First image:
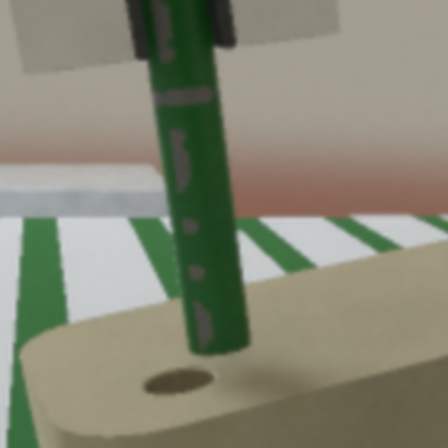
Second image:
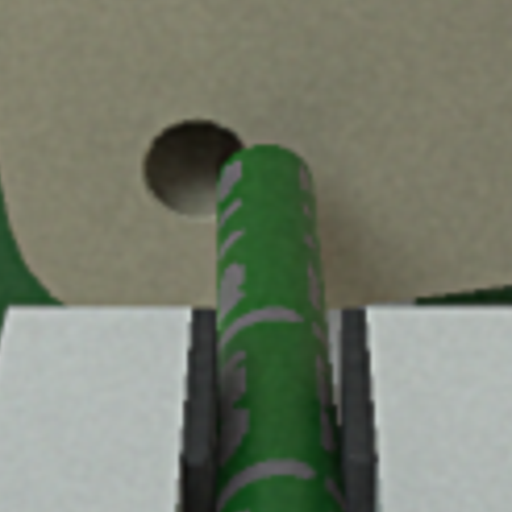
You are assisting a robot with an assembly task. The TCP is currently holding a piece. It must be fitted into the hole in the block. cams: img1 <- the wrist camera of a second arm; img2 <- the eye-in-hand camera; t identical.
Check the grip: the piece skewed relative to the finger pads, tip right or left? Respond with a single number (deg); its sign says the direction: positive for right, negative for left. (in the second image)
-1.4
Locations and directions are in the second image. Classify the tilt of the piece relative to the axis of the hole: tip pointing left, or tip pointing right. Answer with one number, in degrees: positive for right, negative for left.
-1.3
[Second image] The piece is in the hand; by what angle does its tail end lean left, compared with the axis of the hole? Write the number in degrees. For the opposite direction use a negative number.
-1.3
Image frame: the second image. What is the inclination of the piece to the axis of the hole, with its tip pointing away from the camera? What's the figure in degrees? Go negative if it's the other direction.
1.1
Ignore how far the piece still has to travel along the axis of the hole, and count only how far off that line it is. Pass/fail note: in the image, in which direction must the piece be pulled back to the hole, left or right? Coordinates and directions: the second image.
Left
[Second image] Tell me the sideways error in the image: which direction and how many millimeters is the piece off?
Right, 4.5 mm
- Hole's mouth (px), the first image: (179, 380)
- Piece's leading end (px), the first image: (220, 345)
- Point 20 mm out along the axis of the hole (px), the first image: (145, 183)
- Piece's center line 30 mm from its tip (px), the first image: (178, 36)
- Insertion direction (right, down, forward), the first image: [0.11, 0.95, 0.31]
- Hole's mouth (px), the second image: (198, 171)
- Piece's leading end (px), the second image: (265, 188)
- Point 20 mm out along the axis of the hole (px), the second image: (186, 309)
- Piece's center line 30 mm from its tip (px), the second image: (276, 412)
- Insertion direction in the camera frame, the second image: [0.00, -0.30, 0.95]
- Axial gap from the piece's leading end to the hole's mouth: 2.8 mm
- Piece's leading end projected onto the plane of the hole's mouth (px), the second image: (265, 171)
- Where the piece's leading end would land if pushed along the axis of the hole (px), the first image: (224, 372)
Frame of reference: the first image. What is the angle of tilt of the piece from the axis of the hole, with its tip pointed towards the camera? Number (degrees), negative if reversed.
1.1
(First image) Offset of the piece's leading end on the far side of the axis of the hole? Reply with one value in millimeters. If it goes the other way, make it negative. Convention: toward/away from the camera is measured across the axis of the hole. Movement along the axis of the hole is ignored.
0.3
